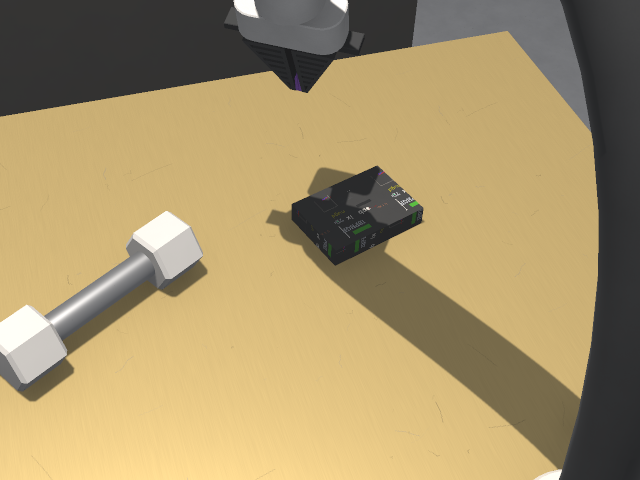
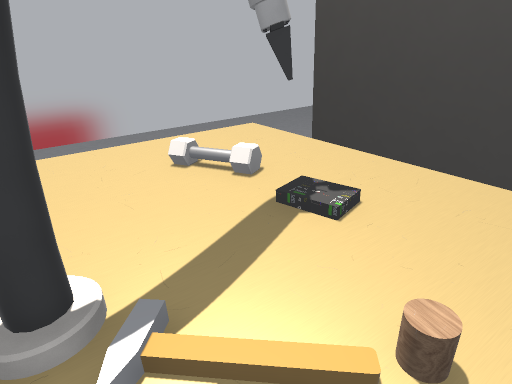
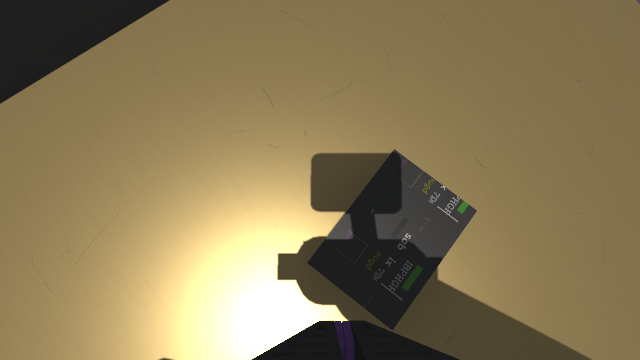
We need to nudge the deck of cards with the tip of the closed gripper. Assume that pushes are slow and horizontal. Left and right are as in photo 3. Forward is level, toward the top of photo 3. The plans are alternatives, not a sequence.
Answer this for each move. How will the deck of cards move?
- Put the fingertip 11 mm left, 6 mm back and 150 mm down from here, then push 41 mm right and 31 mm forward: It slides along with almost no turn.
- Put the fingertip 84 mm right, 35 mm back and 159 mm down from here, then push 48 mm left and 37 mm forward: It slides, and turns clockwise by about 25° (seen from above).
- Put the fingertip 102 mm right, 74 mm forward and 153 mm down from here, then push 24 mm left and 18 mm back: It slides along with almost no turn.
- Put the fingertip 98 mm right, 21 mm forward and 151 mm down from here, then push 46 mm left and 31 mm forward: It slides, and turns counterclockwise by about 30° (seen from above).
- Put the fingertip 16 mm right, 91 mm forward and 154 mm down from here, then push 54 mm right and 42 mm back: It slides, and turns clockwise by about 45° (seen from above).
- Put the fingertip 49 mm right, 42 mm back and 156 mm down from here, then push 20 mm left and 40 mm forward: It slides, and turns clockwise by about 10° (seen from above).
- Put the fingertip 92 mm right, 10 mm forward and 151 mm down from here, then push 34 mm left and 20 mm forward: It slides along with almost no turn.
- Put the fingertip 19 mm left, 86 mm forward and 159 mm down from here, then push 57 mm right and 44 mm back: It slides along with almost no turn.
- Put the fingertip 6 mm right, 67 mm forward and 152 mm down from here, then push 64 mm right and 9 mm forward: It slides, and turns clockwise by about 30° (seen from above).
